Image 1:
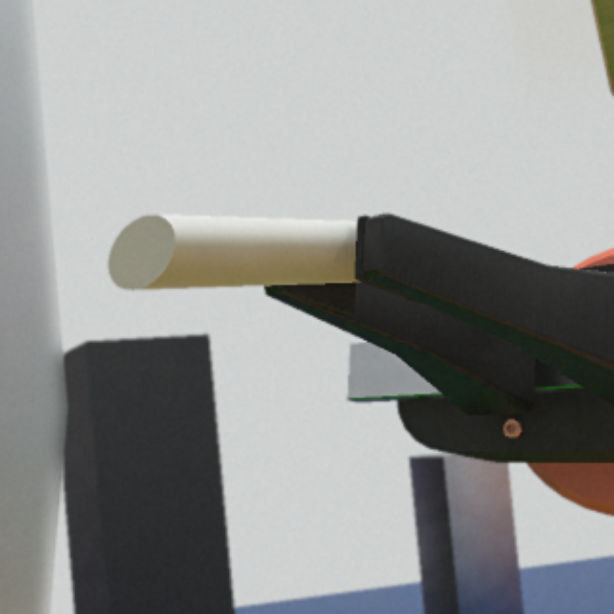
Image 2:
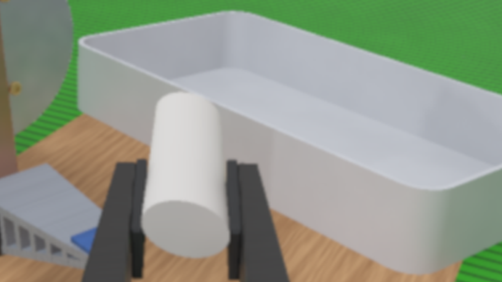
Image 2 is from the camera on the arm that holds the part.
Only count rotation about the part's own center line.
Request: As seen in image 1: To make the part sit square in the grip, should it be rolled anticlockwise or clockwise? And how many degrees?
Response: Clockwise, 16 degrees
